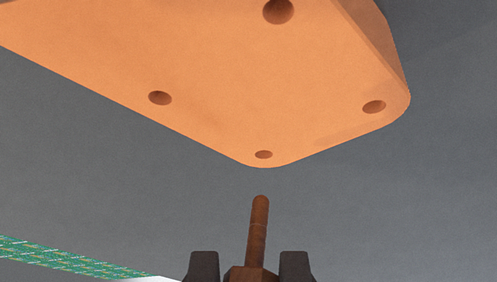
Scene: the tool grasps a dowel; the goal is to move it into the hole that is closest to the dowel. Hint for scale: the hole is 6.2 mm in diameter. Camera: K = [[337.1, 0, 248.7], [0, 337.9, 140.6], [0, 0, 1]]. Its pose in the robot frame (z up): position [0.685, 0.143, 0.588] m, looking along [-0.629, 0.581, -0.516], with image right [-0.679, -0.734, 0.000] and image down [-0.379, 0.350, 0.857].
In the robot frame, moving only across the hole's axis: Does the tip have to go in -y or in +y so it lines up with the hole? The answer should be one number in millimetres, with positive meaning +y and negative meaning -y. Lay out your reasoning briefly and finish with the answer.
Move right ≈ 1.0 mm, along [-0.65, -0.76, 0.00]
Move away from the camera ≈ -2.8 mm, along [-0.76, 0.65, 0.00]
y: 1.0 × -0.76 + -2.8 × 0.65 = -2.6 mm
=> -2.6
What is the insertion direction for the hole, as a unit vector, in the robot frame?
[0.00, 0.00, -1.00]
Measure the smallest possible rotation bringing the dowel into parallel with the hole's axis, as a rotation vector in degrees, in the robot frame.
[0, -10, 0]
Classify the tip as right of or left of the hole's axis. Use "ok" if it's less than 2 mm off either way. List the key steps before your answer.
Tip at (261, 195), hole at (263, 154)
Gap along the axis ≈ 13.5 mm
Pushed straight in, it lands at (260, 158)
Its miss has a component of 3.0 px left
Scale that way ≈ 2.96 px/mm
Offset = 3.0 / 2.96 = 1.0 mm
=> ok
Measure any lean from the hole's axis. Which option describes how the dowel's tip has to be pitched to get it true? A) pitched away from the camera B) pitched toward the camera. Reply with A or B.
B
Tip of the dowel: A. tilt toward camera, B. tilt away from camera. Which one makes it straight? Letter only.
A
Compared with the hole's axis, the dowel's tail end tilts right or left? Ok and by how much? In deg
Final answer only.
Left, 7°
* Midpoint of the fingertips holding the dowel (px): (249, 270)
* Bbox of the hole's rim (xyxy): [254, 150, 273, 159]
